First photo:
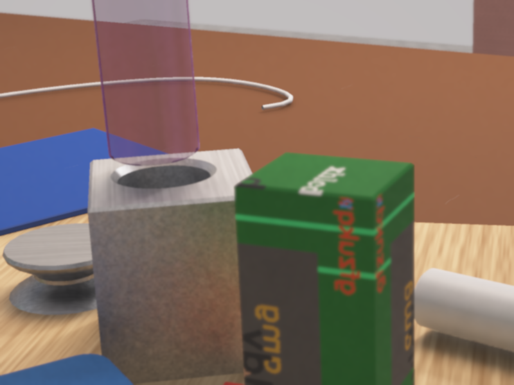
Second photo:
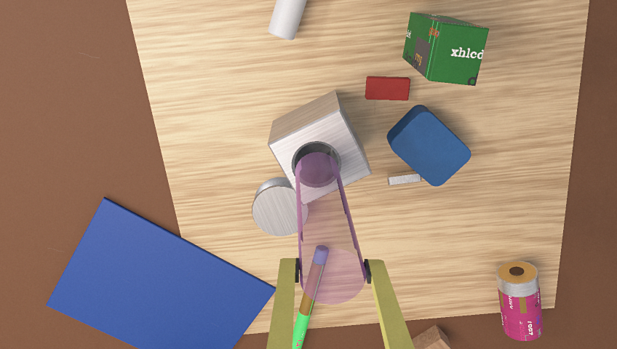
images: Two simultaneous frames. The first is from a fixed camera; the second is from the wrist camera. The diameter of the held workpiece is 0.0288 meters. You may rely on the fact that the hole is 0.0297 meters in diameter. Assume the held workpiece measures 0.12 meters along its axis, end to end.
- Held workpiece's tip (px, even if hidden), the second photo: [316, 172]
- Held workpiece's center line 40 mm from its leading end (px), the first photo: [142, 27]
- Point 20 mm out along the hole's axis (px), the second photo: [317, 176]
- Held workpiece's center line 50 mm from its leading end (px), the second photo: [321, 205]
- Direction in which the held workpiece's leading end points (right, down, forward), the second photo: [-0.04, -0.38, 0.92]
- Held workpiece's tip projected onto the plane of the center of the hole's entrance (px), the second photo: [316, 168]

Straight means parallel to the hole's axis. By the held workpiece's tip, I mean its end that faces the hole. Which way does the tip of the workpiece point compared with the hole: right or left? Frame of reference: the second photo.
Left

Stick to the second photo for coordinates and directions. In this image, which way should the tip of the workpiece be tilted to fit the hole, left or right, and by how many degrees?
Right, 2 degrees
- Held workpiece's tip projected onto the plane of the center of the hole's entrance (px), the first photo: [156, 172]

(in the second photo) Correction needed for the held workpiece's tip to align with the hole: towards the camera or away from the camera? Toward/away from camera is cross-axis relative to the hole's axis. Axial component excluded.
Towards

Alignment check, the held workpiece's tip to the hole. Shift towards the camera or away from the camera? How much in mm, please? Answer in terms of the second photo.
Towards, 2.5 mm
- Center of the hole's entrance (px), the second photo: [316, 164]
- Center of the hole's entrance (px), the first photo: [163, 172]
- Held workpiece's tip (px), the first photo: [154, 152]
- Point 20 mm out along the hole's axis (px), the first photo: [159, 111]

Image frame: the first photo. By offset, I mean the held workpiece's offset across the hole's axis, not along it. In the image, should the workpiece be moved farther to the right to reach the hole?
Yes

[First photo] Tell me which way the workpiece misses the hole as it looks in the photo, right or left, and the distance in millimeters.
Left, 2.4 millimeters
